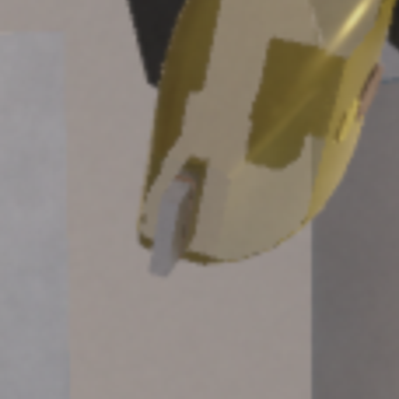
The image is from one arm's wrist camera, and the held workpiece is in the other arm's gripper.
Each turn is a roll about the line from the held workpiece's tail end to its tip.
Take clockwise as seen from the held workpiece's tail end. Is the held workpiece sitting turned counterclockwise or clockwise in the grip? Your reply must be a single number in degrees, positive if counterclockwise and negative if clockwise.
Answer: +29
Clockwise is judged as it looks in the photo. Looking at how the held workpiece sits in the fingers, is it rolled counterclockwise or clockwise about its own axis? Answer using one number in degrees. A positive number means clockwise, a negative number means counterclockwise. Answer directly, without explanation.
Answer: +29
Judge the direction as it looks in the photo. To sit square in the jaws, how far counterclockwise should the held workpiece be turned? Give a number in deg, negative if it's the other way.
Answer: +29
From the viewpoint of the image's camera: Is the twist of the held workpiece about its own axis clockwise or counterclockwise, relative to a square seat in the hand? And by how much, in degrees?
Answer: 29° clockwise
